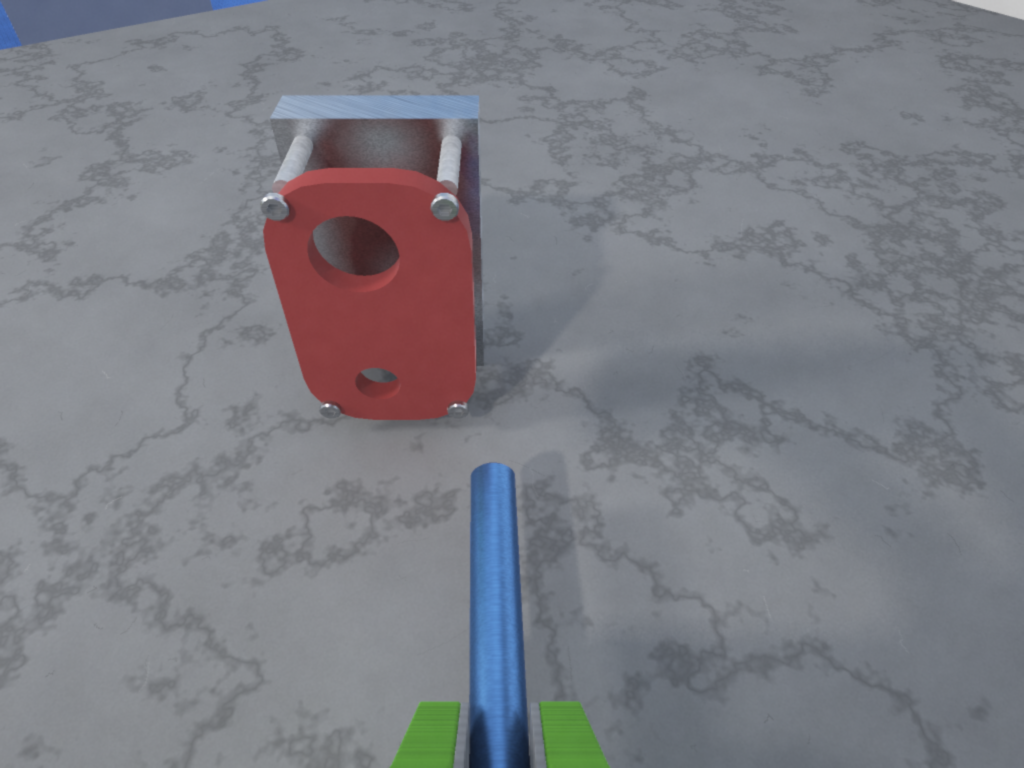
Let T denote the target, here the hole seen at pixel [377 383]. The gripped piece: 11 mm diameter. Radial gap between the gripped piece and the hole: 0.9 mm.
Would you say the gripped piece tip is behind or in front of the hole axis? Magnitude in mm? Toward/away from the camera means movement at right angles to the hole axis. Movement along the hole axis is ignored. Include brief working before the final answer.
Tip at (492, 474), hole at (377, 383)
Gap along the axis ≈ 33.1 mm
Pushed straight in, it lands at (493, 378)
Its miss has a component of 15.9 px toward the viewer
Scale that way ≈ 2.44 px/mm
Offset = 15.9 / 2.44 = 6.5 mm
Answer: 6.5 mm in front
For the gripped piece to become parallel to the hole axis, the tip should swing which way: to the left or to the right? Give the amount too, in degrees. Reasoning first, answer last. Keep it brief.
Tip at (492, 474)
50 mm back along its center line: (497, 682)
If it were straight, that would be at (490, 682)
The difference has a component of 6.5 px to the right
At about 5.09 px/mm, that's 6.5 / 5.09 = 1.3 mm
Its tail end leans asin(1.3 / 50) = 1° that way, so its tip points to the left
Answer: 1° right
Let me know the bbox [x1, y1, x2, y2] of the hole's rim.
[355, 368, 400, 398]
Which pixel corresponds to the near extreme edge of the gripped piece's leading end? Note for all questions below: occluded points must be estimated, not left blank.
(495, 462)
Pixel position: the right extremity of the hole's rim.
(400, 385)
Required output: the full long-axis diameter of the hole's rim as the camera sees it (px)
45
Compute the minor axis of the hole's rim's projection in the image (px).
30
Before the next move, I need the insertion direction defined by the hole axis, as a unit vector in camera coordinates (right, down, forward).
[0.00, -0.71, 0.70]
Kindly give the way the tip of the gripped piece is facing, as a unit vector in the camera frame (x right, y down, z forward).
[-0.03, -0.71, 0.71]
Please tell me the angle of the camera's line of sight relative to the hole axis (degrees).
47
